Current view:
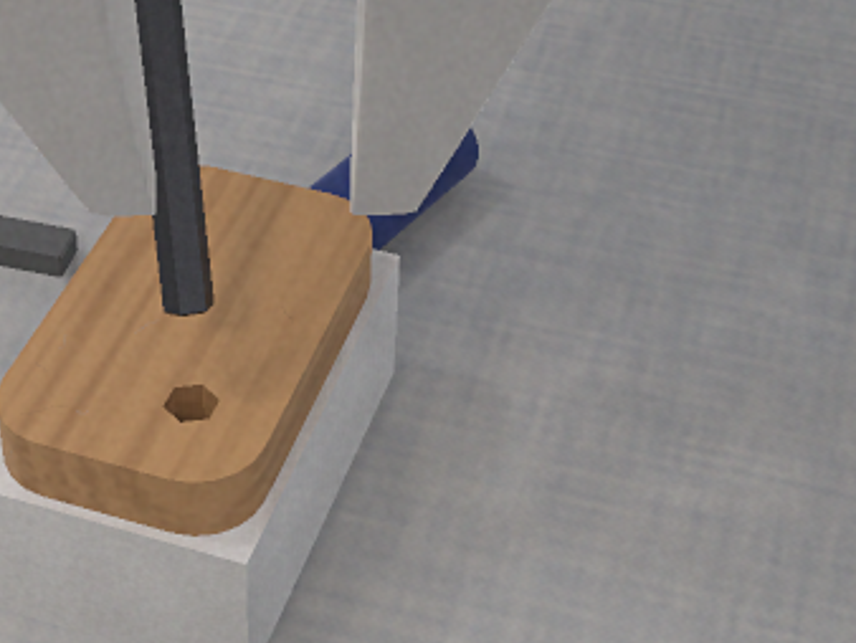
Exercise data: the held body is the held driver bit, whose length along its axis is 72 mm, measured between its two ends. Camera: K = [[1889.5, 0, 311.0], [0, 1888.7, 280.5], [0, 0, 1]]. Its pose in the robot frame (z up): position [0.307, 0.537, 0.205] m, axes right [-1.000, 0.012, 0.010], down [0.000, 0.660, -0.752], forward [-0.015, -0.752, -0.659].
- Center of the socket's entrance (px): (191, 403)
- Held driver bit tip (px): (189, 310)
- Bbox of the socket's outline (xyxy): [164, 384, 218, 422]
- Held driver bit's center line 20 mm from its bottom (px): (171, 153)
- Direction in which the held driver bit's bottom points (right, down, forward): [0.09, 0.97, 0.23]
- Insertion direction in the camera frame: [-0.01, 0.75, 0.66]
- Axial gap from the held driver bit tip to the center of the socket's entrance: 11.9 mm
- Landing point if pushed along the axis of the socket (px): (192, 378)
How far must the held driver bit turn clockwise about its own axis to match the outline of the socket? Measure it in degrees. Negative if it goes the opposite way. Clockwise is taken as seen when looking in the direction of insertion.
6
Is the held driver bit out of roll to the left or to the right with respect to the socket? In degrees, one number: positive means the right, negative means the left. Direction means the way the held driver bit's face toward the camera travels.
6
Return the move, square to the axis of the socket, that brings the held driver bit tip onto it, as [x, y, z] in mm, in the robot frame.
[0.0, 4.4, 0.0]
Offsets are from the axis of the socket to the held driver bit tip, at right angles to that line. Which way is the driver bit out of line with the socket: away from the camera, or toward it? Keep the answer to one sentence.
It is out of line away from the camera.
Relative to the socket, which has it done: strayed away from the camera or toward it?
away
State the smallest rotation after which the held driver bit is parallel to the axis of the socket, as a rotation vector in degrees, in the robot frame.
[-28, -6, 0]
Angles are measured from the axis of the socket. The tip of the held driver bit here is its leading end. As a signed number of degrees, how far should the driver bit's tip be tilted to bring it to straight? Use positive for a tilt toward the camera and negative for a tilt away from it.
-28°
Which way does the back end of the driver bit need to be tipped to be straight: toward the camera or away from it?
The back end needs to be tipped toward the camera.
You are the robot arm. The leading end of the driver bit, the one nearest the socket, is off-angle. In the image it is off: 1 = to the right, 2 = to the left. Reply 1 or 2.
1
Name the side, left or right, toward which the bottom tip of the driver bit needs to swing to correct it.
left
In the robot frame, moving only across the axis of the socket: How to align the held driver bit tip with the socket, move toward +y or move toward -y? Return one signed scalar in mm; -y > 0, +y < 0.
-4.4
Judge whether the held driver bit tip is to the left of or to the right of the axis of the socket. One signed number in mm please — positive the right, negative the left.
0.2
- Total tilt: 28°
